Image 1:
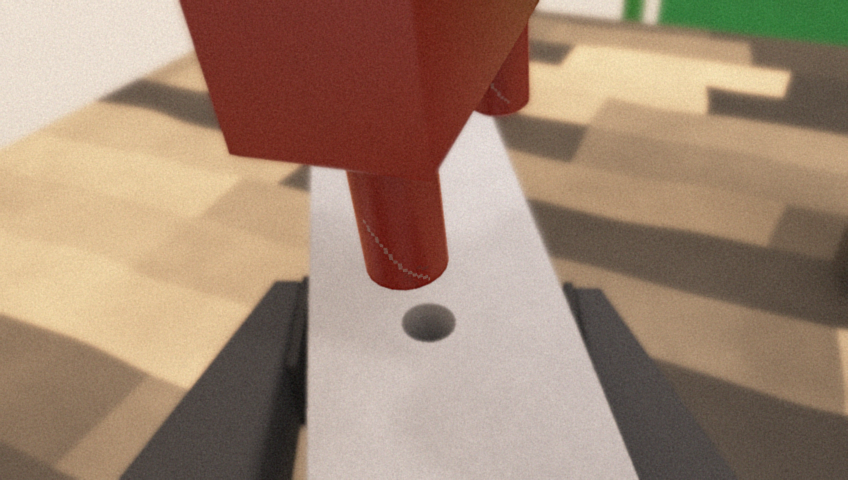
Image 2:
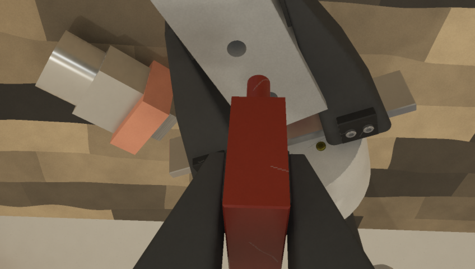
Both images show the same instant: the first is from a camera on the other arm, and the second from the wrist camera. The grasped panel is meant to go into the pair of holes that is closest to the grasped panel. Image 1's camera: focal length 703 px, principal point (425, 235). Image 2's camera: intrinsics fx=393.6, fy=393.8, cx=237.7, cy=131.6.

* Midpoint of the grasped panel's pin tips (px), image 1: (460, 174)
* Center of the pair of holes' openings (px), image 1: (443, 407)
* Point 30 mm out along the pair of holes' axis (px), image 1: (443, 196)
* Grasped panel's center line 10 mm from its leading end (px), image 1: (451, 80)
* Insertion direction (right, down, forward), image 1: [0.02, 0.78, 0.62]
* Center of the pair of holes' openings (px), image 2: (253, 75)
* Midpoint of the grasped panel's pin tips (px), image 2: (258, 114)
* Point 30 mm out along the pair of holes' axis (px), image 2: (259, 130)
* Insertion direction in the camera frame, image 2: [-0.03, -0.72, 0.70]
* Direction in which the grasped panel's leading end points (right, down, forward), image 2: [0.05, -0.74, 0.67]
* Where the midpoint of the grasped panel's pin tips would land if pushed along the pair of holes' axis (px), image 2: (253, 62)
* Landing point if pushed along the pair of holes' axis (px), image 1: (456, 369)

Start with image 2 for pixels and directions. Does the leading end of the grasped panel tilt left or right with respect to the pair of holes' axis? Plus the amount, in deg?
5° right

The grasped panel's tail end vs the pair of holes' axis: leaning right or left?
Left

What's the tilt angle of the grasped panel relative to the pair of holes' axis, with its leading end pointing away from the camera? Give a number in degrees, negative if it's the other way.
-2

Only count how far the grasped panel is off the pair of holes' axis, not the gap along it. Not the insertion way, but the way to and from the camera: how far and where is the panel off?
5.9 mm too close to the camera

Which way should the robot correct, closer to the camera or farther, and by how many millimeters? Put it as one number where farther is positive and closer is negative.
+5.9 mm

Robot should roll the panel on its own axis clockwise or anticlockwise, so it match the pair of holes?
anticlockwise

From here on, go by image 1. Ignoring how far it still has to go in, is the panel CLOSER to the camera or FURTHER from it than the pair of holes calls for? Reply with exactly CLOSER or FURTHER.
FURTHER

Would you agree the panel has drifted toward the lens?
No
